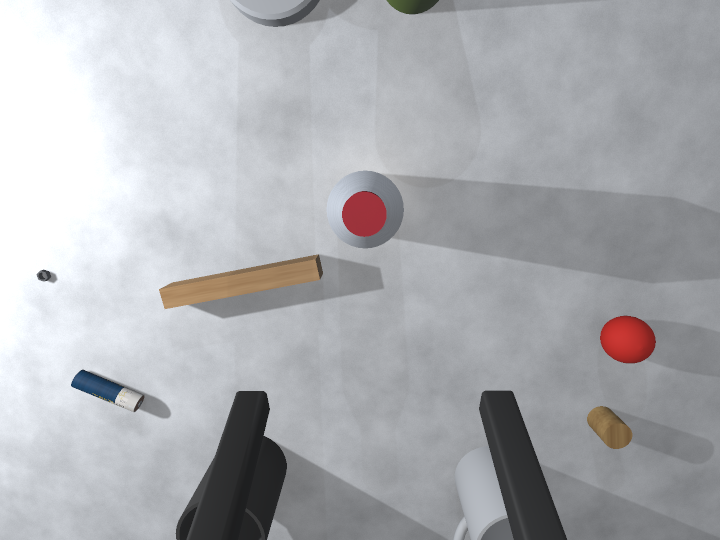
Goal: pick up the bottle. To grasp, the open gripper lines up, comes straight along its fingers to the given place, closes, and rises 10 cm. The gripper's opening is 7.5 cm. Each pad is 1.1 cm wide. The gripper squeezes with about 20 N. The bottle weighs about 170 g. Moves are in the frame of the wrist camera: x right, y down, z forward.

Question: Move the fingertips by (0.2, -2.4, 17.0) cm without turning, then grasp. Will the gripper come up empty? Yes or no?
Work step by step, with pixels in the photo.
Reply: Open fingertips: (319, 300) and (418, 299)
Their height above the table: 8.4 cm
Way in: clear.
Between the pads: nothing. They close 4.9 cm to the side of it.
Answer: Yes
